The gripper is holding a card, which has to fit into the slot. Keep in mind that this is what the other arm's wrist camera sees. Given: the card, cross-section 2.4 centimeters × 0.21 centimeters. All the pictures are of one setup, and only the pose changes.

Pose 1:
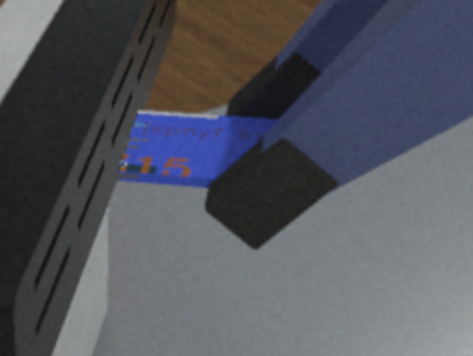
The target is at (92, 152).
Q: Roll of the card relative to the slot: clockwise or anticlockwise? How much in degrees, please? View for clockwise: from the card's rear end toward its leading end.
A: 0 degrees
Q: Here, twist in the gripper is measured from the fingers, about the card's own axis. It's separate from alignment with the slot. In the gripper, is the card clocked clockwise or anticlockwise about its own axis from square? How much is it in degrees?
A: 0 degrees
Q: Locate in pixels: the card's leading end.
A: (128, 143)
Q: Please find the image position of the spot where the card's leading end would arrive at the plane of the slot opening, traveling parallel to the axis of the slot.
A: (94, 140)
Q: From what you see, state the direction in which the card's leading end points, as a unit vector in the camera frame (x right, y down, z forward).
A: [-0.97, -0.08, 0.23]

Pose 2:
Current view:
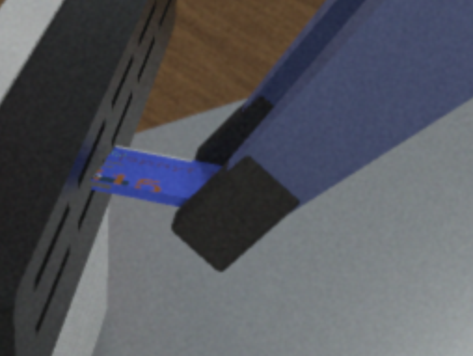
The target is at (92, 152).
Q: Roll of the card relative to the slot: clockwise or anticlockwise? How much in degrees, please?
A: Clockwise, 14 degrees
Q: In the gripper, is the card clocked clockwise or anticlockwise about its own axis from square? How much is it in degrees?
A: Clockwise, 5 degrees
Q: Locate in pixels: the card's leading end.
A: (103, 166)
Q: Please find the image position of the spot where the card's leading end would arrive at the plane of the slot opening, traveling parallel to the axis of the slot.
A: (95, 165)
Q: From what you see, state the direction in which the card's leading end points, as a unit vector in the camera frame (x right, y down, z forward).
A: [-0.96, -0.19, 0.21]

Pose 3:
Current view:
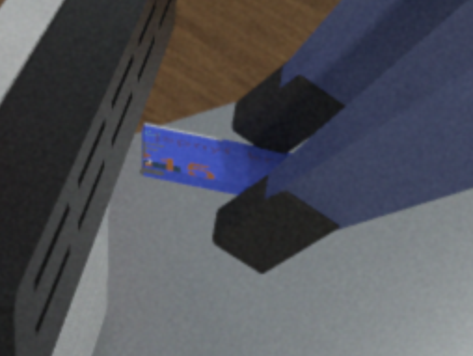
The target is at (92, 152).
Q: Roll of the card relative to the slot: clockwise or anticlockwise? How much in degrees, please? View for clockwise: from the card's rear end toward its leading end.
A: Clockwise, 11 degrees
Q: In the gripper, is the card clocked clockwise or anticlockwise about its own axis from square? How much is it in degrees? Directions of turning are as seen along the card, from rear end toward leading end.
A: Clockwise, 27 degrees
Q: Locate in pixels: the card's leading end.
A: (142, 147)
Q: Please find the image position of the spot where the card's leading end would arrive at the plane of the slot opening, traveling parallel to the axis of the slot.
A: (93, 142)
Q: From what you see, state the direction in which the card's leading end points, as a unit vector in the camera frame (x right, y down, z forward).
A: [-0.98, -0.20, 0.02]

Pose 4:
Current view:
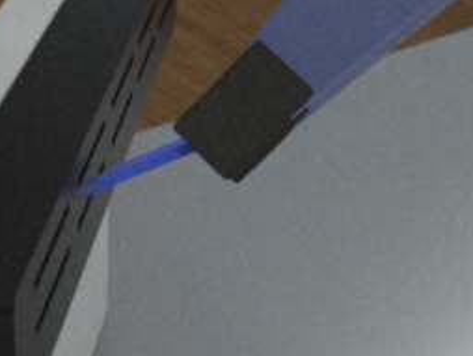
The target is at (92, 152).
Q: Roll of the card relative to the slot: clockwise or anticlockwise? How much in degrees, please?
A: Clockwise, 21 degrees
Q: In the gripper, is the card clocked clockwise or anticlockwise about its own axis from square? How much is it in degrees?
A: Anticlockwise, 8 degrees
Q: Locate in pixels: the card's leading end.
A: (100, 180)
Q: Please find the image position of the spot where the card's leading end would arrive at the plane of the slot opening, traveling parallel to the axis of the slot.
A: (87, 178)
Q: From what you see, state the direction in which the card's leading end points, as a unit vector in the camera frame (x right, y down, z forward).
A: [-0.82, 0.35, 0.46]

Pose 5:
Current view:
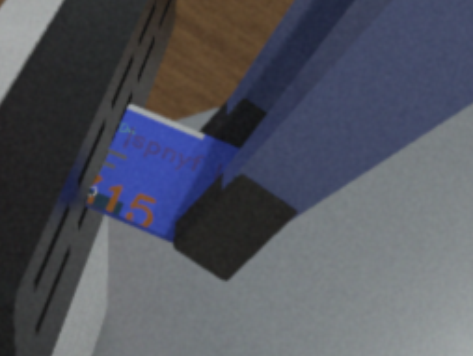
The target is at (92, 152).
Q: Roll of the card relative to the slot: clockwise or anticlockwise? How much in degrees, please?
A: Anticlockwise, 28 degrees
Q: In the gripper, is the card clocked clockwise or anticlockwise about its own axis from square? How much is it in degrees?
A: Anticlockwise, 30 degrees
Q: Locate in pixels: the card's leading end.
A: (106, 153)
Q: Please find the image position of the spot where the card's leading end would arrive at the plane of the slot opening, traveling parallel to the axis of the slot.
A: (94, 151)
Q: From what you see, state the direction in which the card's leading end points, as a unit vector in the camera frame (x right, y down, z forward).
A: [-0.92, -0.39, 0.11]
